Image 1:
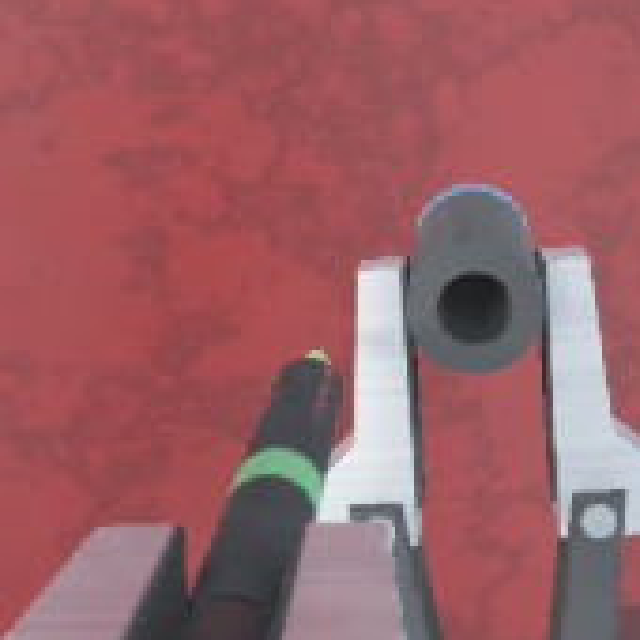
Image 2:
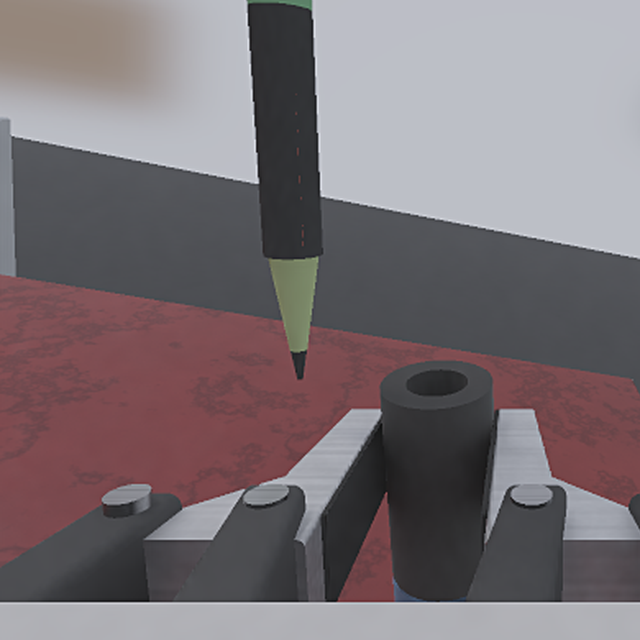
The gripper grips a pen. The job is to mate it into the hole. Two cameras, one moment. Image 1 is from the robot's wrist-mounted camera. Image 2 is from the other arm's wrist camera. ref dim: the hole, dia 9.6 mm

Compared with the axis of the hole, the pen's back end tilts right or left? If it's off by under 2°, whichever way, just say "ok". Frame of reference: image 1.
ok
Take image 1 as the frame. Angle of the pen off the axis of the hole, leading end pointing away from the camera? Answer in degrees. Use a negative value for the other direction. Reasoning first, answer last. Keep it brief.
If it were straight, the pen would be seen about 18° from end-on
It's seen about 15° from end-on
Its back end leans 18 - 15 = 3° toward the camera, so its leading end points away from the camera
=> 3
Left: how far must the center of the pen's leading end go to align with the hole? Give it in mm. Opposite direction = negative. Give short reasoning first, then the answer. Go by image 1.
Leading end at [319, 349], hole at [475, 308]
Gap along the axis ≈ 2.2 mm
Pushed straight in, it lands at [321, 344]
Its miss has a component of 146.3 px left
Scale that way ≈ 7.96 px/mm
Offset = 146.3 / 7.96 = 18.4 mm
=> -18.4
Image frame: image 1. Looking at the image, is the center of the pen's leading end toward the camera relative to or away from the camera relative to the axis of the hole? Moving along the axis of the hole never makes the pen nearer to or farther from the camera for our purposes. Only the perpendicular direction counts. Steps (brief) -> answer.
Image 1: leading end at [319, 349], hole at [475, 308]
Image 2: leading end at [300, 379], hole at [437, 382]
Let g be the gap along the axis, d the offset away from image 1's camera, and s the offset to the right in image 1
s ≈ -18.4 mm
In image 1 it looks 4.4 mm out along the axis: 0.27 g + 0.94 d + 0.18 s = 4.4
In image 2 it looks 1.8 mm out along the axis: 0.91 g - 0.4 d - 0.15 s = 1.8
Solving: g = 2.3 mm, d = 7.6 mm
=> away
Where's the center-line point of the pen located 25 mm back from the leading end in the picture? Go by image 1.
[302, 407]
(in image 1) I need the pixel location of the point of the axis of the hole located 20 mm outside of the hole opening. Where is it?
[476, 357]
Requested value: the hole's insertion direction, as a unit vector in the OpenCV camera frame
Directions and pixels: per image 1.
[0.01, -0.22, 0.98]
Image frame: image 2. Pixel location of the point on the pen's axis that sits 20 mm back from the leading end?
[293, 245]
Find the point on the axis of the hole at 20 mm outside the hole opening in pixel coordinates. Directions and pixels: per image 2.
[431, 256]
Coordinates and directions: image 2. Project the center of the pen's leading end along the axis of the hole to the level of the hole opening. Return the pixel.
[301, 392]
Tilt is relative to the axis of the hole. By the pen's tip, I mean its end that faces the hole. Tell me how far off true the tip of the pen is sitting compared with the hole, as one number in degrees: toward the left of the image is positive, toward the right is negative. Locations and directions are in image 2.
3°
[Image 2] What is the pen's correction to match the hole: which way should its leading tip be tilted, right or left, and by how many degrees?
Right, 3 degrees
